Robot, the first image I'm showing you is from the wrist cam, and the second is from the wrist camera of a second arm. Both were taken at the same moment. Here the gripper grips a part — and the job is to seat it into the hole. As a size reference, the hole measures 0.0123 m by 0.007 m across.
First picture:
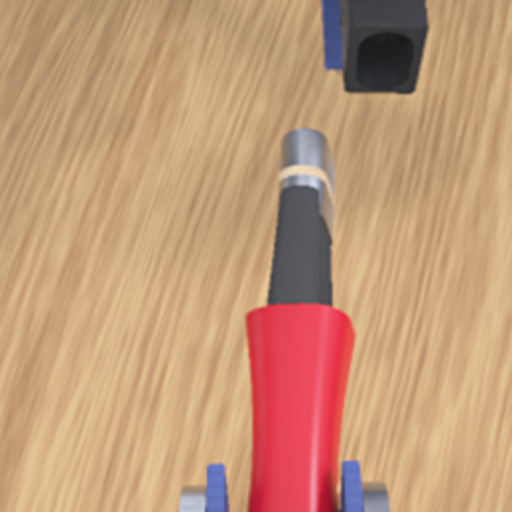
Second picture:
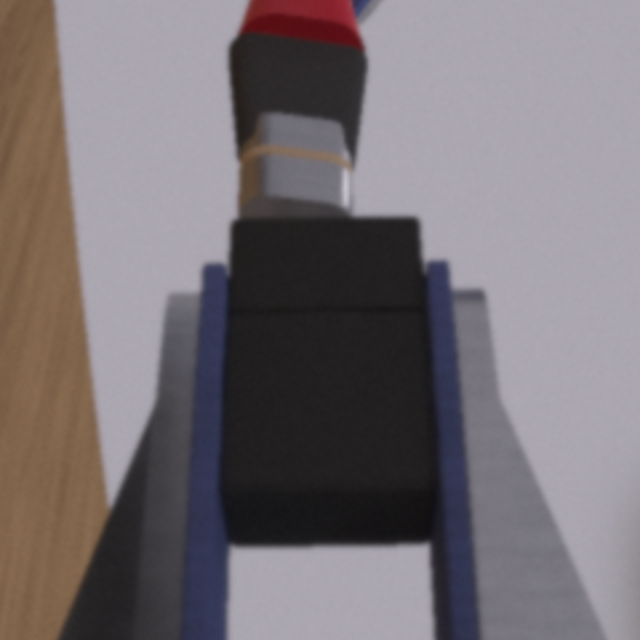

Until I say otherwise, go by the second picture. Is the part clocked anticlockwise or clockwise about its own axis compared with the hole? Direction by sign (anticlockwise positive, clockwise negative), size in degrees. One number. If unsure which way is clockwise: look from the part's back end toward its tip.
11
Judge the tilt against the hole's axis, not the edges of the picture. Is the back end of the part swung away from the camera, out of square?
Yes
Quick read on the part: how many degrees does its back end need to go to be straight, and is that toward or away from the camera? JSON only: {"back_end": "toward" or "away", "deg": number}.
{"back_end": "toward", "deg": 3}
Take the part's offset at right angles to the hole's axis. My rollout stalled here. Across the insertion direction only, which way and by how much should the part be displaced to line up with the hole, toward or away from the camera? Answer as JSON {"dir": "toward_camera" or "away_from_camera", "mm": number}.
{"dir": "toward_camera", "mm": 9.7}
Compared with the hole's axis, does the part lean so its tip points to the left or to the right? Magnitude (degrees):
0 deg
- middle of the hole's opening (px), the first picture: [384, 62]
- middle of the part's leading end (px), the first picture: [308, 151]
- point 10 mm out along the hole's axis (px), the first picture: [389, 126]
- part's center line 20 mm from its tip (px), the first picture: [302, 301]
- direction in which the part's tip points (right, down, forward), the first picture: [0.04, -0.98, 0.21]
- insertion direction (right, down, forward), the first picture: [-0.01, -0.98, 0.21]
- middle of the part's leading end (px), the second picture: [295, 218]
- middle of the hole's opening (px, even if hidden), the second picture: [325, 252]
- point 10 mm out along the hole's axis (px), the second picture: [324, 161]
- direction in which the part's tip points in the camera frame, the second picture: [0.01, 0.76, -0.65]
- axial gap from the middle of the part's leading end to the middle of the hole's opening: 11.9 mm
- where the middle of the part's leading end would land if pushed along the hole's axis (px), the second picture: [294, 323]
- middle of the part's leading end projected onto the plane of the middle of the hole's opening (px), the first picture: [307, 74]
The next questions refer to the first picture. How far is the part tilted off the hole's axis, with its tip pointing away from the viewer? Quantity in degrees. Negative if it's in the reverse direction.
1
